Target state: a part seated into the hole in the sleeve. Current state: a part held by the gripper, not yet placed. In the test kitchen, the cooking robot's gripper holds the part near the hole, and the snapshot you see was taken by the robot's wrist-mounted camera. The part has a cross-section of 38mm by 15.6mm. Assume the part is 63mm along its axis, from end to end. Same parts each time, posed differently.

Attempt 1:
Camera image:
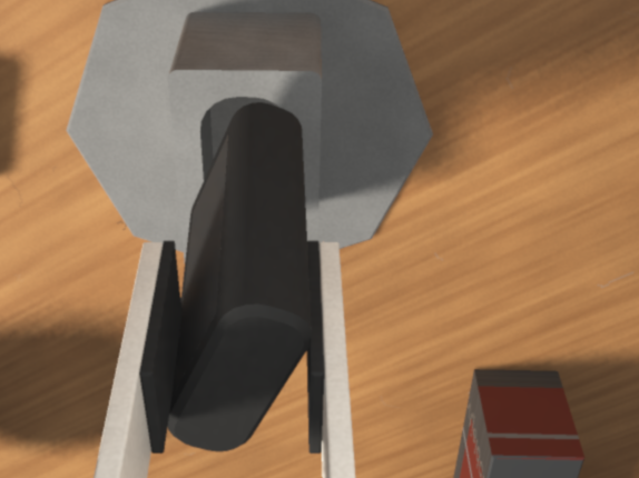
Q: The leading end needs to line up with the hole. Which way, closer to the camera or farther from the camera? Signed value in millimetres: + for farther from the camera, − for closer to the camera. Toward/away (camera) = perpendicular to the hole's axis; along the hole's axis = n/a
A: 7
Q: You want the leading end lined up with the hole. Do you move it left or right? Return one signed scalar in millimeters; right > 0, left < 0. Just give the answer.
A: 1
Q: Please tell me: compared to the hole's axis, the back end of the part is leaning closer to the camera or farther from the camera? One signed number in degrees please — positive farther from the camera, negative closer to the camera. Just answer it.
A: 3
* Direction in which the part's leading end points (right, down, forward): [-0.02, -0.66, 0.75]
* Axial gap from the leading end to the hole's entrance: 8 mm

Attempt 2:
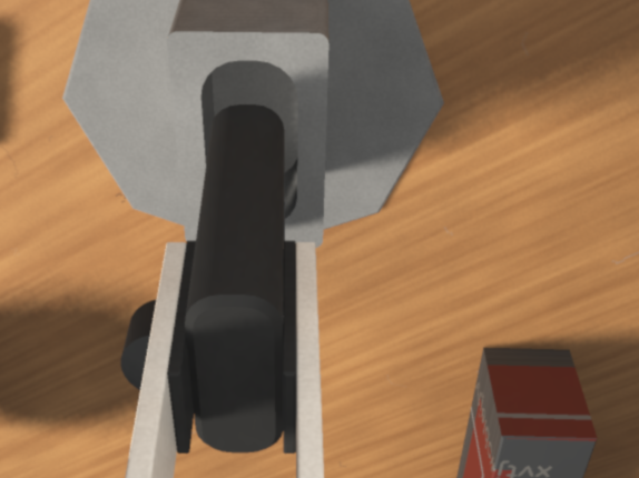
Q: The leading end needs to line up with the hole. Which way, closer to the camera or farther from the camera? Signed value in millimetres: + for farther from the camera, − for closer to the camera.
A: -4
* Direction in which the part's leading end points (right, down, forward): [0.00, -0.63, 0.78]
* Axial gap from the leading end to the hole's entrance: 5 mm
